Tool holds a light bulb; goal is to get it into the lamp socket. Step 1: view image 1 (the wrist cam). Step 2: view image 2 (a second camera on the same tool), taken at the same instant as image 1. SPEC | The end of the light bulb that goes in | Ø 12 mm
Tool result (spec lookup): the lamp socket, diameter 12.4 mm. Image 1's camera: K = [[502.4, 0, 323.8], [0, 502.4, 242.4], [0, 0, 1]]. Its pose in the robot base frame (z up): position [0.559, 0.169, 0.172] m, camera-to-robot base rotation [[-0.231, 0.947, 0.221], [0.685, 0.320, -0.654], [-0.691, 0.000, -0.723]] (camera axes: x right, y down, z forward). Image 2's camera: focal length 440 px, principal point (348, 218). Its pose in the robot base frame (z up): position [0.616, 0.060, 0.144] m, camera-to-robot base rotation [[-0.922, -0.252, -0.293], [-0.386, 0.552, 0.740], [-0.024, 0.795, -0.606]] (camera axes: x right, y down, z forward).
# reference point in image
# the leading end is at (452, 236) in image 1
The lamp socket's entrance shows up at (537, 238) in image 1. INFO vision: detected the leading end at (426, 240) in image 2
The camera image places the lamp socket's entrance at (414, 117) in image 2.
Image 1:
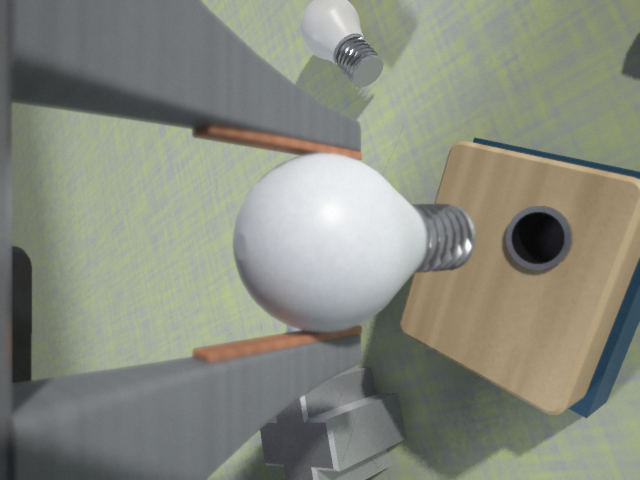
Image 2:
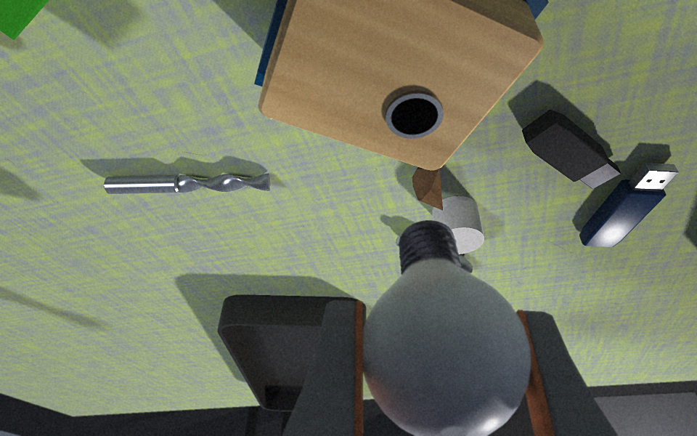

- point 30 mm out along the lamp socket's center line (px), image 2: (423, 204)
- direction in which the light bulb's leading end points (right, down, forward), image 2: [0.05, -0.62, 0.78]
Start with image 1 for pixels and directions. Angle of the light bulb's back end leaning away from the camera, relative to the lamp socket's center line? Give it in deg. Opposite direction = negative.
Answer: 14.2
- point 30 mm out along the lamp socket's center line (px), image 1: (477, 236)
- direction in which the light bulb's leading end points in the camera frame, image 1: [0.85, -0.04, 0.53]
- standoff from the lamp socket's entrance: 39.7 mm
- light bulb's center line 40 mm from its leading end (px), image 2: (453, 428)
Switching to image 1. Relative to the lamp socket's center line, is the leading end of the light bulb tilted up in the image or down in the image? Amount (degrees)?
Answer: up, 2.6°
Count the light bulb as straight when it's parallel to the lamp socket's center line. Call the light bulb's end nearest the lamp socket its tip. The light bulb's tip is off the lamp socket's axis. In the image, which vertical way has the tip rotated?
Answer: Up
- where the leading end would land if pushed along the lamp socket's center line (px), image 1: (536, 238)
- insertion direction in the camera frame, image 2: [0.02, -0.80, 0.61]
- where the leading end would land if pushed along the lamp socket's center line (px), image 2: (414, 117)
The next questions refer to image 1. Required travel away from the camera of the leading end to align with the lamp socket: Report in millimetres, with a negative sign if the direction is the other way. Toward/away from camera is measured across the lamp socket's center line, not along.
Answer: 0.0
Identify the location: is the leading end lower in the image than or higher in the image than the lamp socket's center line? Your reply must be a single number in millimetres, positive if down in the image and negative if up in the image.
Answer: 0.1
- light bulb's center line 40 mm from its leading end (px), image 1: (245, 246)
